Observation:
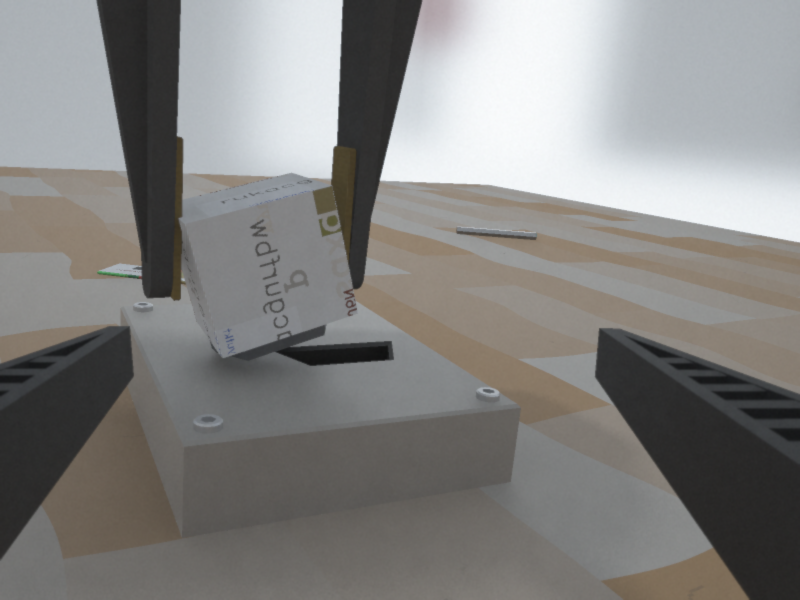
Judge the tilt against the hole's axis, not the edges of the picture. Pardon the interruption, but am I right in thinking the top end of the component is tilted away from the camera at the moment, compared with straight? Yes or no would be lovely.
No

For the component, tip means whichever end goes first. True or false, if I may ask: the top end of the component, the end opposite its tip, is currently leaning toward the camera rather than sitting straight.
True

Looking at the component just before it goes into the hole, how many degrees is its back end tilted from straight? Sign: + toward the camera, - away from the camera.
+5°

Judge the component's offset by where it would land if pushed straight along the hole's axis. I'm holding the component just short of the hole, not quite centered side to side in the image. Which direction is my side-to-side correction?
Rightward.

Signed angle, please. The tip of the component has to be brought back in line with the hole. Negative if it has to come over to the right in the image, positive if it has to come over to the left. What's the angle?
15°

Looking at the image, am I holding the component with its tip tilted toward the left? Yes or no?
No

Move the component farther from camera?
Yes
